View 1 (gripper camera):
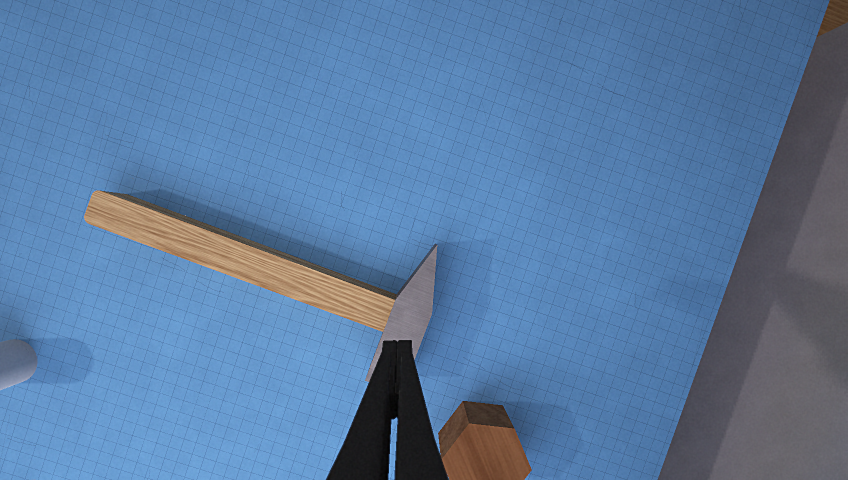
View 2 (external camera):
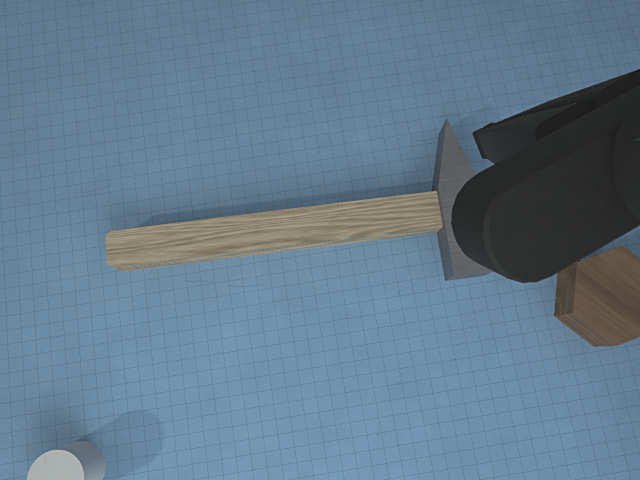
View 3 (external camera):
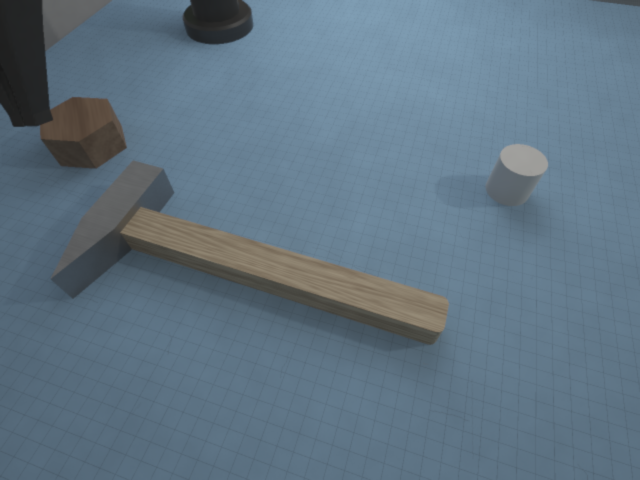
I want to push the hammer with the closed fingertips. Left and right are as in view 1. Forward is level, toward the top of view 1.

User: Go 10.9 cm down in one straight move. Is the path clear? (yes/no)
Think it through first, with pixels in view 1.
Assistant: Path of the gripper's tip: [398, 352] to [405, 302]
Height above the table: 12.3 cm to 1.5 cm
After 8.9 cm, a finger hits the hammer at [397, 316].
Answer: no
